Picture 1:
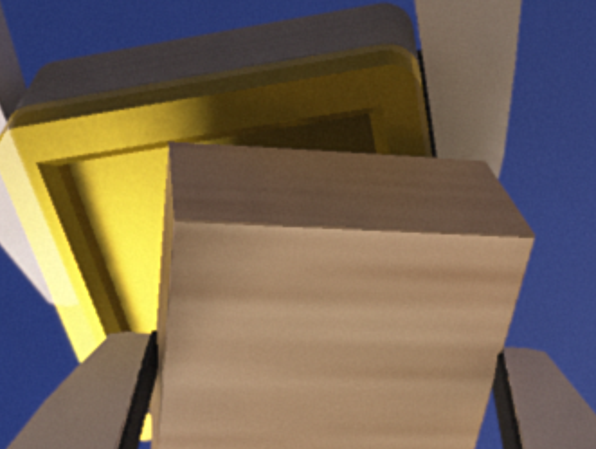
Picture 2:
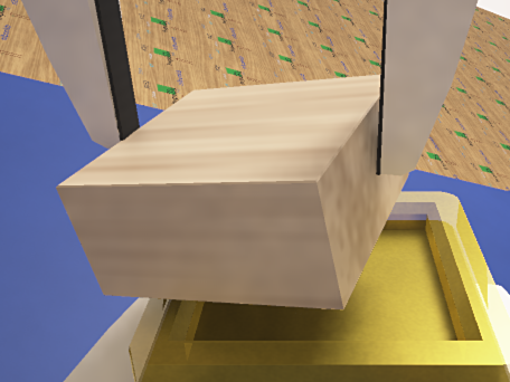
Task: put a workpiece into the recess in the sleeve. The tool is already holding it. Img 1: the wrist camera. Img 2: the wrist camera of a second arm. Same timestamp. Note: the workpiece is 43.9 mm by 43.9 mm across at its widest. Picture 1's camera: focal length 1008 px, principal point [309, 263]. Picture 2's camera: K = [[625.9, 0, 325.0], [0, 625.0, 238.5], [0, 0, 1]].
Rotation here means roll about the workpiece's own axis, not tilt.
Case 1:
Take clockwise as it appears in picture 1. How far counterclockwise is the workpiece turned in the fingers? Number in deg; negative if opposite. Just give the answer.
-6
